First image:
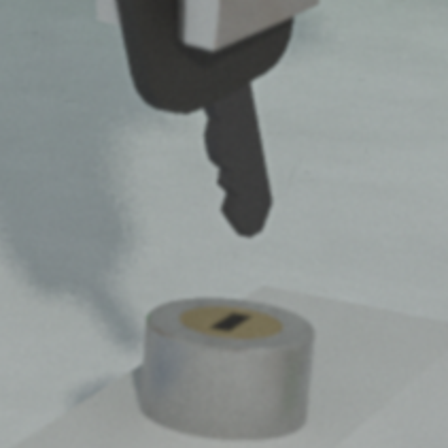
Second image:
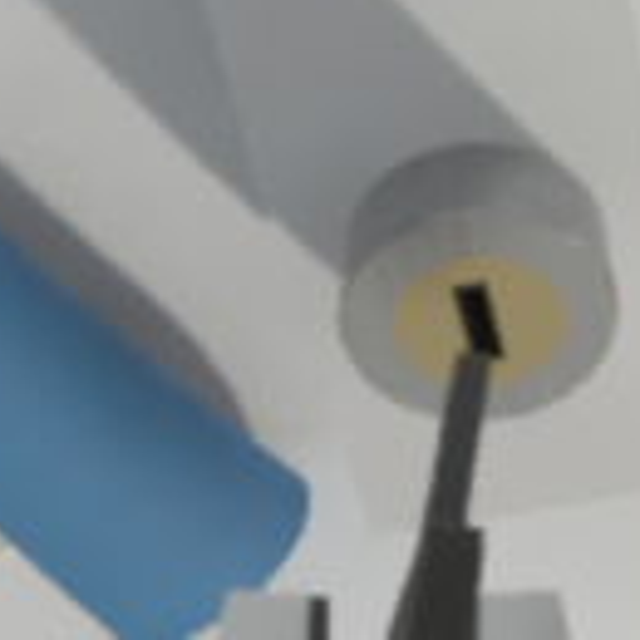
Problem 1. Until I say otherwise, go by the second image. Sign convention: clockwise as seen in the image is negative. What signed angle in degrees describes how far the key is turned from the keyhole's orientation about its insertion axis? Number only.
-22
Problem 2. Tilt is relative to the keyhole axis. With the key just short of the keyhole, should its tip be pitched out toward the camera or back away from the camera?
Back away from the camera
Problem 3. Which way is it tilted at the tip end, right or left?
right
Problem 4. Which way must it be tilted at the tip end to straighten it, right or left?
left
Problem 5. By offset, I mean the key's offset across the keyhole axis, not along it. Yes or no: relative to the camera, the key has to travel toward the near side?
No
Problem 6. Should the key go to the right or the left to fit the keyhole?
It should go to the right.
